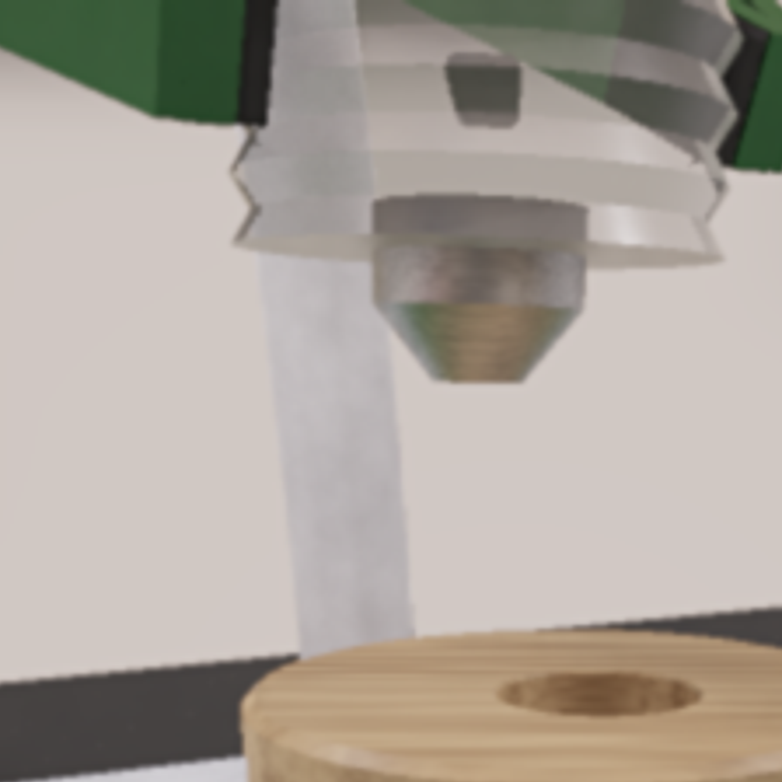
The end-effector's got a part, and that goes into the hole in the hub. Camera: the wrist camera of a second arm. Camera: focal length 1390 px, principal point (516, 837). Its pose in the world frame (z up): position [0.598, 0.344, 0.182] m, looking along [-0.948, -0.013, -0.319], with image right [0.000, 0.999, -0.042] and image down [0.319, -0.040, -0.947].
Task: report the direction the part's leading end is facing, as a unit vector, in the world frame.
[-0.01, -0.07, -1.00]
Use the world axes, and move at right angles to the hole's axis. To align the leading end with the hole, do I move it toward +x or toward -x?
-x
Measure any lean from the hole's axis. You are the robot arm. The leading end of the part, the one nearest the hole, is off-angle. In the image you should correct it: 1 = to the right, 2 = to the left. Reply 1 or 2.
1
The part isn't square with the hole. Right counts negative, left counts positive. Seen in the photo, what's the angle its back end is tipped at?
-2°
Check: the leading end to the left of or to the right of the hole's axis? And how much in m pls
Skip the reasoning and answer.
0.0089 m left
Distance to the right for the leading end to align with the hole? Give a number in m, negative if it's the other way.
0.0089
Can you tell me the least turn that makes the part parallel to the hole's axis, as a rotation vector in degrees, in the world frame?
[2, -1, 0]
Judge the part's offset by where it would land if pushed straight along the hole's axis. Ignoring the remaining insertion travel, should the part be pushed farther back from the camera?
Yes.
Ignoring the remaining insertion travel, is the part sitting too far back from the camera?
No.
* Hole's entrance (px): (597, 691)
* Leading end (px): (477, 383)
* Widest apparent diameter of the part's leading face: 90 px
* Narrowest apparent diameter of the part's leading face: 2 px
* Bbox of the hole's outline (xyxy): [497, 671, 700, 715]
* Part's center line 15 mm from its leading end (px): (481, 144)
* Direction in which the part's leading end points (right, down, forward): [-0.03, 0.94, 0.33]
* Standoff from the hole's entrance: 0.0225 m
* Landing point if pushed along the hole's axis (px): (479, 699)
